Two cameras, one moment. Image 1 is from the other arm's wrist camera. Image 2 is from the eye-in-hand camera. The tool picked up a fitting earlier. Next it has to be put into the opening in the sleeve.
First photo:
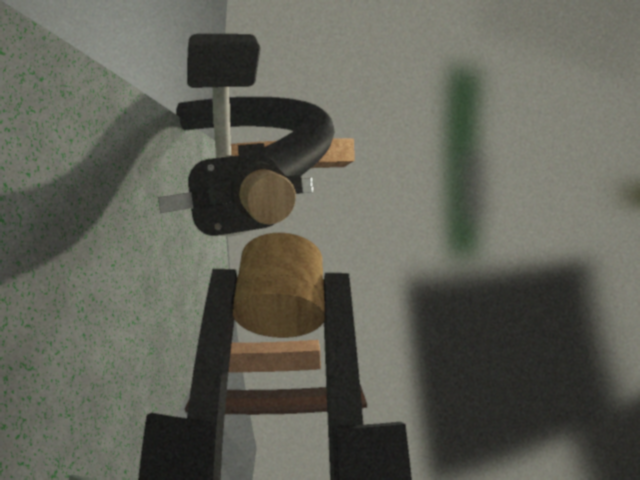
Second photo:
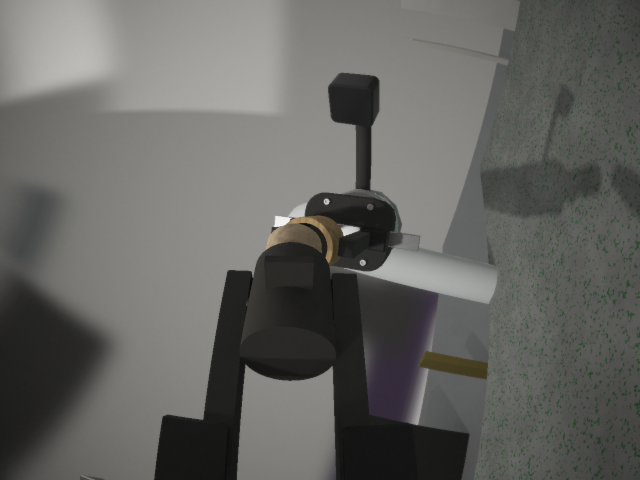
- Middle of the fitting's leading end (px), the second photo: [294, 245]
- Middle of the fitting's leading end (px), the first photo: [272, 199]
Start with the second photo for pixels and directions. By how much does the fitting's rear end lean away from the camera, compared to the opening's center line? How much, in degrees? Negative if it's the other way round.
-8
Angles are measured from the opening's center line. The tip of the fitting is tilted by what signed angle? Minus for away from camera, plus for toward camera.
-8°
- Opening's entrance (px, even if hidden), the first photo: [281, 259]
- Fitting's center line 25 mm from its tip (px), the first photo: [258, 189]
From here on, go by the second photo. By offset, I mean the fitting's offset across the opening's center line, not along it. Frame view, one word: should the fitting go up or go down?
down
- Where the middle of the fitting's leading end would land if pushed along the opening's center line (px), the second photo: [315, 239]
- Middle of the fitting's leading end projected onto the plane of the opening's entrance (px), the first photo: [266, 250]
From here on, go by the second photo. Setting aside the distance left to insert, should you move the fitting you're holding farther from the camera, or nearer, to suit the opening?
Farther
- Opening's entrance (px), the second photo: [304, 247]
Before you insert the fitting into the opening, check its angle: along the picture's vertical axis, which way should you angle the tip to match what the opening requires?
Down
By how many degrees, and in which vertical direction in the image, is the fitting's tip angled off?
34° up
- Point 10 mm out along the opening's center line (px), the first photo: [283, 239]
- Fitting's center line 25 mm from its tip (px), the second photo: [291, 287]
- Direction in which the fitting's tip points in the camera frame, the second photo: [-0.02, -0.57, 0.82]
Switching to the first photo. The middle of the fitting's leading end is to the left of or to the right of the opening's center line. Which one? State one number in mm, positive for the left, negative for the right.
+5.9
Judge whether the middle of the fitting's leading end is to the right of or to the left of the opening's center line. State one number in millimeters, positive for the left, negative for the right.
+5.9
